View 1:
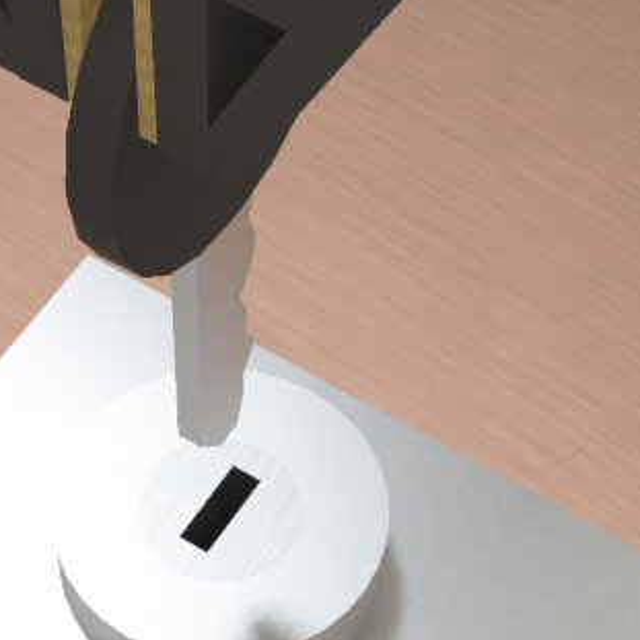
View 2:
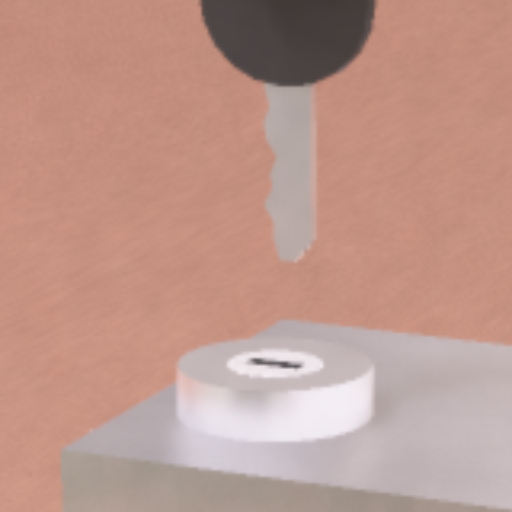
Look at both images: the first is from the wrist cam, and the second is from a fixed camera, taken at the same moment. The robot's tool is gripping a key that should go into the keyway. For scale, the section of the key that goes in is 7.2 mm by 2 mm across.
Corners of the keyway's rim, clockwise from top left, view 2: (244, 363), (252, 358), (305, 364), (297, 369)
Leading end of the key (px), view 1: (217, 428)
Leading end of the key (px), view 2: (290, 259)
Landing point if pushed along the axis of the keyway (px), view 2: (290, 363)
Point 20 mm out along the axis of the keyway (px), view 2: (274, 222)
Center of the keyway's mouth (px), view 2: (275, 363)
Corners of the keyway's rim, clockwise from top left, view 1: (233, 465), (261, 481), (207, 553), (178, 537)
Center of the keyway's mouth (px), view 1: (220, 509)
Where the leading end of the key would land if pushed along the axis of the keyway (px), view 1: (217, 532)
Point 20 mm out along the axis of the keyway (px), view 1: (221, 362)
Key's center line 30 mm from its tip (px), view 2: (287, 41)
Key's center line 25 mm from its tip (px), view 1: (215, 195)
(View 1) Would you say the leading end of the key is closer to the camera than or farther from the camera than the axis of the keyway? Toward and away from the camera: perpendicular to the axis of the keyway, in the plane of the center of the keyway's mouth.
Closer
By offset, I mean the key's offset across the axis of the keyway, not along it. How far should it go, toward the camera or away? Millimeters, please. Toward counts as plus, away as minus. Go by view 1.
-2.1 mm
